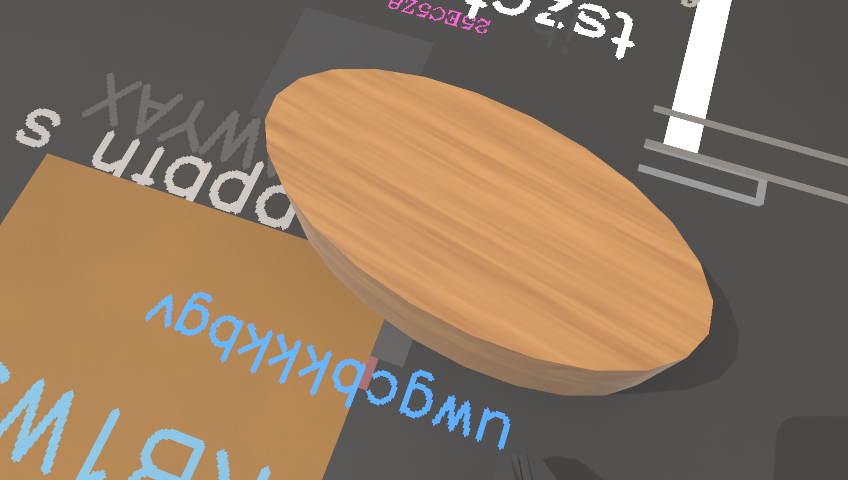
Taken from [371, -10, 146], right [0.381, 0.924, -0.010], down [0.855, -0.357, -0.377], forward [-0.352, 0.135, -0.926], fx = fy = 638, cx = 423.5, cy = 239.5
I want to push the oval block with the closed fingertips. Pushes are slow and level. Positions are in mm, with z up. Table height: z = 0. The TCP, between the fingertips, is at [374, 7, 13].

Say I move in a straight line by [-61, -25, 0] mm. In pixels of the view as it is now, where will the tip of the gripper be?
[299, 255]

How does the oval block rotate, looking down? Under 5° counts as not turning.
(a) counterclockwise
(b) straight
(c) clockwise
b
